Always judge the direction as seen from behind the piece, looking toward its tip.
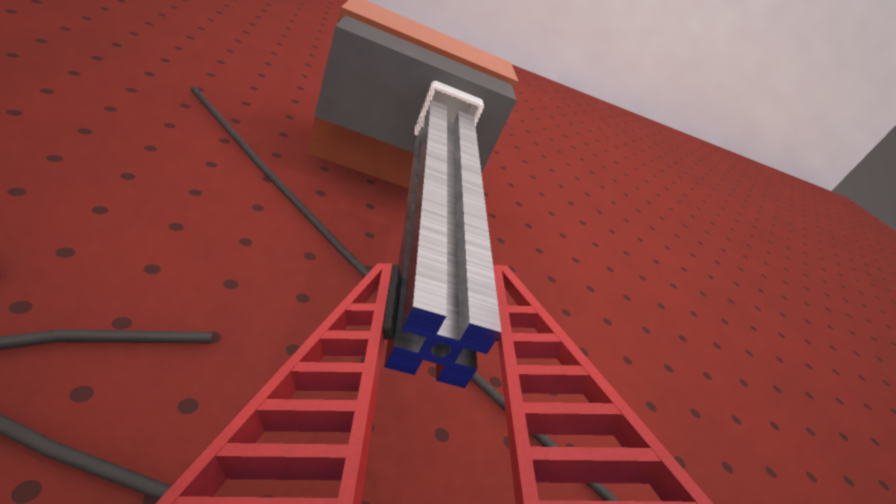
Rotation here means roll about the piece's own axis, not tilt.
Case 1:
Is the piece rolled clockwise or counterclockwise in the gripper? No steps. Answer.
Clockwise
